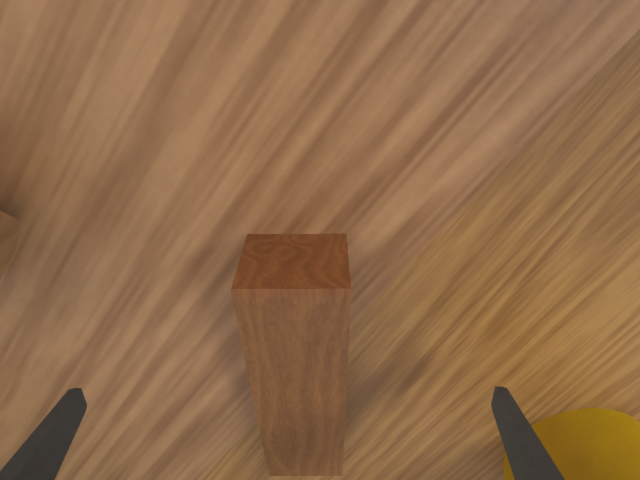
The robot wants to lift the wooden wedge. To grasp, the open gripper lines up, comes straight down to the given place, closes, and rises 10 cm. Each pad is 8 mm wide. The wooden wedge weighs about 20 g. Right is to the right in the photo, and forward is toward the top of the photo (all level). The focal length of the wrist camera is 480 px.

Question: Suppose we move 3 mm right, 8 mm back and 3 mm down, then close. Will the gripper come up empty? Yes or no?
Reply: Yes

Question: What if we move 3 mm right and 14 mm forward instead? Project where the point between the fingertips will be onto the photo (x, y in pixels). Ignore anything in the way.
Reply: (300, 353)

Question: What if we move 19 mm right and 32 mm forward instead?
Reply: (368, 293)

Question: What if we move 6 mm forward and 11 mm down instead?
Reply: (289, 347)
